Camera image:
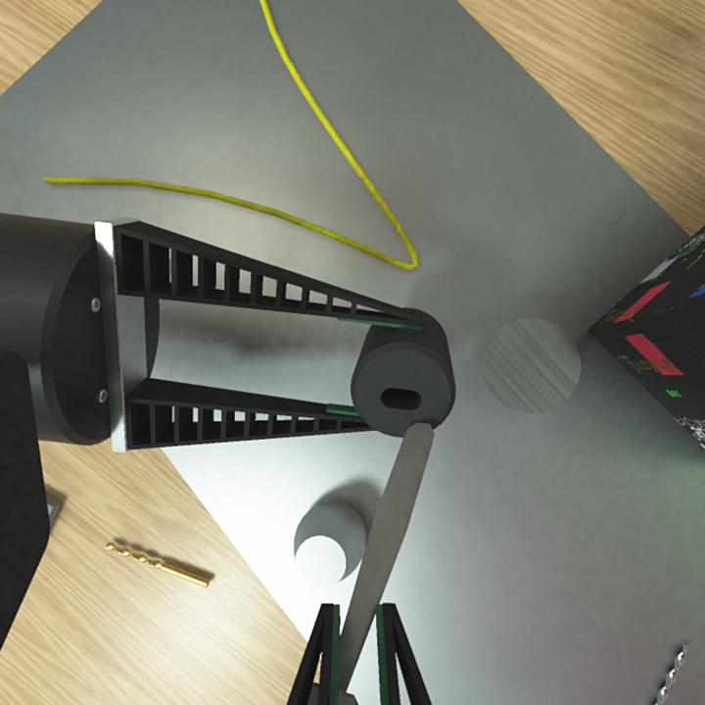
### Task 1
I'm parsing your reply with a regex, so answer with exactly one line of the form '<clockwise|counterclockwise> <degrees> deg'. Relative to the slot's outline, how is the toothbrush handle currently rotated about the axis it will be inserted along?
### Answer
counterclockwise 15 deg

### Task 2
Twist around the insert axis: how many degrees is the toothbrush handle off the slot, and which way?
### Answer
15°, counterclockwise

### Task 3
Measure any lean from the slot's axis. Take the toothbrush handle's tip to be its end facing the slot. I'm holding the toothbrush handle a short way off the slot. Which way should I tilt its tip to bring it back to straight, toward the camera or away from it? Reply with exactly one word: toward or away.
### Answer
away

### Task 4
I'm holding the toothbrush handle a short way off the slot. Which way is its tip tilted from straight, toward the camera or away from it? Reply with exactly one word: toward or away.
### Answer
toward

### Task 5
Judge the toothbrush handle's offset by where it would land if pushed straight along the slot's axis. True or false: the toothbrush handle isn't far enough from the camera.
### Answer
False

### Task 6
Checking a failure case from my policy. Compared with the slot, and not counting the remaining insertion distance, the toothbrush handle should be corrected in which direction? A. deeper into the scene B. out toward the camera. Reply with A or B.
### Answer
B

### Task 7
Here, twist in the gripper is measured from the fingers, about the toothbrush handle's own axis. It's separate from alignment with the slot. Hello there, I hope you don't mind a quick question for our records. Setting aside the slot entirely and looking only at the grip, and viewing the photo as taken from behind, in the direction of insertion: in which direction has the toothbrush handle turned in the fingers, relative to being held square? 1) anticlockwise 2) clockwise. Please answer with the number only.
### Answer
1

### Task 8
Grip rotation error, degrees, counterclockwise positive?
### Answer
+14°

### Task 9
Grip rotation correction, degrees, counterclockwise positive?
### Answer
-14°

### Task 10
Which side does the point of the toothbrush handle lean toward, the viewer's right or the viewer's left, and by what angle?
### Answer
The viewer's right, 13°

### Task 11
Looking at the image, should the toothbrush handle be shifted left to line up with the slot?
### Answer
Yes

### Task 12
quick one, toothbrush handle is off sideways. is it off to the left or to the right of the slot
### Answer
to the right

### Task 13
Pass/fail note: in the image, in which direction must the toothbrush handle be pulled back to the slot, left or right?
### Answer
Left
